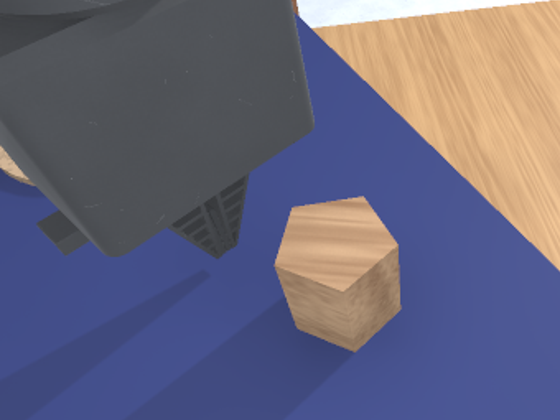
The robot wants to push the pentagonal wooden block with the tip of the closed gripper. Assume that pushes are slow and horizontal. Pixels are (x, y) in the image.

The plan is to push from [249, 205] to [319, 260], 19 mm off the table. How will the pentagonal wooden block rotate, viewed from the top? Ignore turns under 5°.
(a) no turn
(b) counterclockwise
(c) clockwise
a
